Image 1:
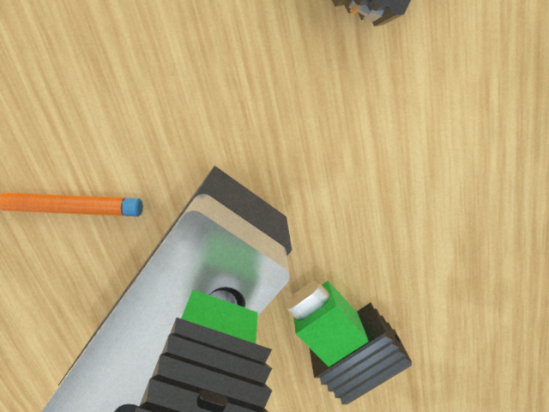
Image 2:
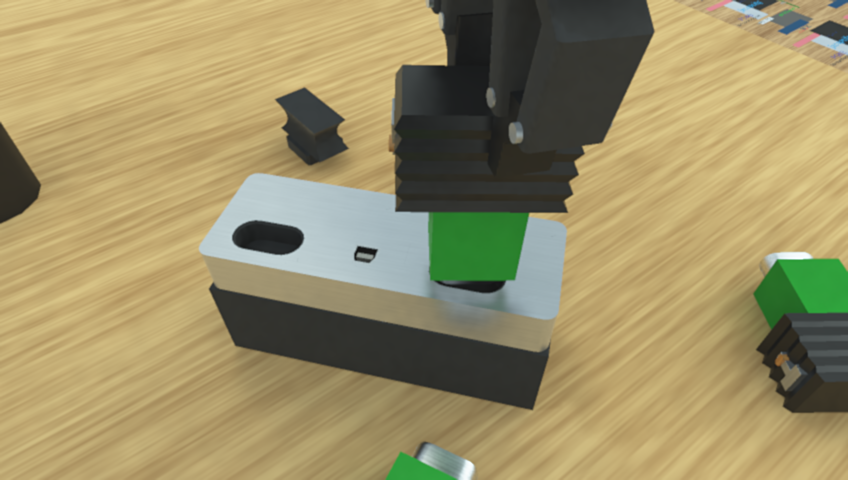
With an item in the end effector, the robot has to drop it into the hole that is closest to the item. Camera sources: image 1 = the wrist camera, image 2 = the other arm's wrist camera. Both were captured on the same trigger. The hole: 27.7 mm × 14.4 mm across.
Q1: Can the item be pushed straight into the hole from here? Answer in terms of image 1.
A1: Not yet. Roll the item 14.9 degrees clockwise, as seen from its rear end. Then guide it straight in.

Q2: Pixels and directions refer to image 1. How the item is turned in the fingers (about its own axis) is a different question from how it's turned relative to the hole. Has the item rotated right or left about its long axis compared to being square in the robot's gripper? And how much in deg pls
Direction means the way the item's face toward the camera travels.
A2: 13.5 degrees right

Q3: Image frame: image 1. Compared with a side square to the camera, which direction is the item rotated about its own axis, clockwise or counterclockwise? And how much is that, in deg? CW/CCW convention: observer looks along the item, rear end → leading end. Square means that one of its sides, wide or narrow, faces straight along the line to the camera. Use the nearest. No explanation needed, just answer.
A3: 7.8 degrees clockwise
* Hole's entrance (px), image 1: (217, 313)
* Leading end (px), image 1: (216, 314)
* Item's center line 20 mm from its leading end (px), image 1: (208, 347)
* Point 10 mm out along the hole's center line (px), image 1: (214, 329)
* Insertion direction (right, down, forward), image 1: [-0.02, -0.34, 0.94]
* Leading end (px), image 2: (467, 272)
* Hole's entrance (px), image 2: (467, 273)
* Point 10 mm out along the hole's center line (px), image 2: (468, 255)
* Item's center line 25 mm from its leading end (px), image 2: (473, 223)
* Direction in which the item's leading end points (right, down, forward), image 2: [-0.03, 0.69, 0.72]
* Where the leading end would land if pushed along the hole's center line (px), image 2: (467, 273)
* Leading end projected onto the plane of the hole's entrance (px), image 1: (217, 313)
